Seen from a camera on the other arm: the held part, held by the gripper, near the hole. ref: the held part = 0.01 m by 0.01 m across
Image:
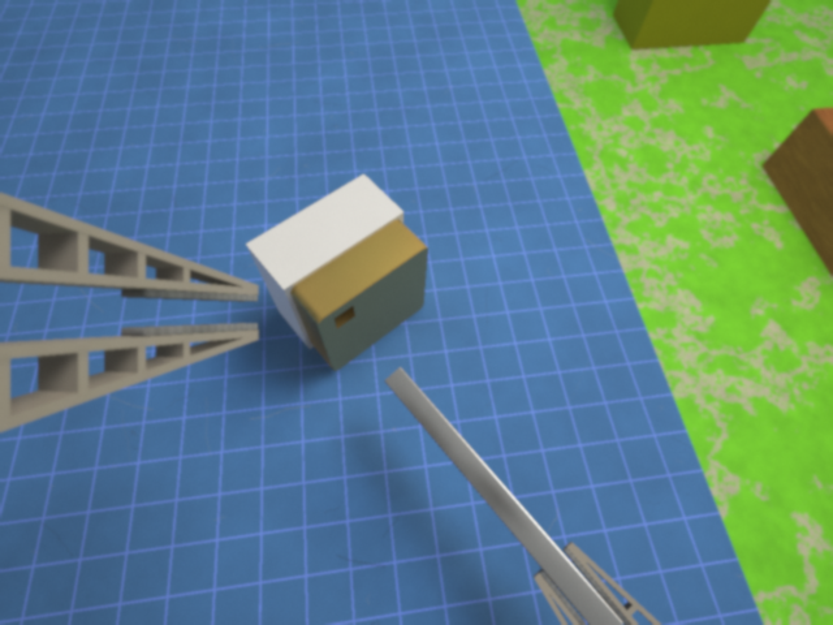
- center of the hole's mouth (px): [345, 317]
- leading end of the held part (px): [394, 376]
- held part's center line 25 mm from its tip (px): [429, 417]
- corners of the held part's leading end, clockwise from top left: [383, 381], [400, 366], [404, 371], [388, 385]
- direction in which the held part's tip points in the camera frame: [-0.64, -0.68, 0.36]
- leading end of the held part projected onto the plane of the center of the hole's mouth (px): [345, 320]
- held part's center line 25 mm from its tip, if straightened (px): [429, 416]

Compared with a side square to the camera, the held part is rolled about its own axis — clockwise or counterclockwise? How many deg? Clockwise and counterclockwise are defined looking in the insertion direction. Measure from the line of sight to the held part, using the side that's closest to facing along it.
Unclear from this view: somewhere between 9° clockwise and 19° counterclockwise. A closer look or another angle would help.

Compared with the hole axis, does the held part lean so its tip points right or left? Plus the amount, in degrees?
0°

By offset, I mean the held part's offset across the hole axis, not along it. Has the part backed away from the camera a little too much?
Yes

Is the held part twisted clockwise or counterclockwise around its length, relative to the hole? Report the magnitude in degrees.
Hard to tell from this view: somewhere between 5° clockwise and 23° counterclockwise. I'd look again from closer, or from another side.

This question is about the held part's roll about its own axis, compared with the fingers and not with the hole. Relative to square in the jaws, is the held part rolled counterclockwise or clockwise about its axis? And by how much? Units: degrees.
Can't tell exactly from this view: probably between 21° clockwise and 7° counterclockwise. I'd look again from closer, or from another side.

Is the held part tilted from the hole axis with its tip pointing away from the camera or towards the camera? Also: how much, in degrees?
1° away
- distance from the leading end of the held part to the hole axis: 2.9 mm
